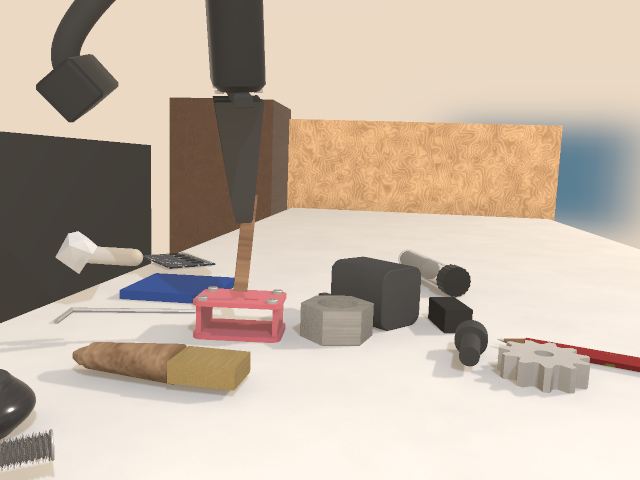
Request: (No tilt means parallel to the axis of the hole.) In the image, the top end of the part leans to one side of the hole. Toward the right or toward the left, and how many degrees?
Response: Toward the right, 5.1°
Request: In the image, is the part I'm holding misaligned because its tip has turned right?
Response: No
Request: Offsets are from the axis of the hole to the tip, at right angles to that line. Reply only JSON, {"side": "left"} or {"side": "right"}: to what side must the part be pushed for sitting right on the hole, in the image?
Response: {"side": "right"}
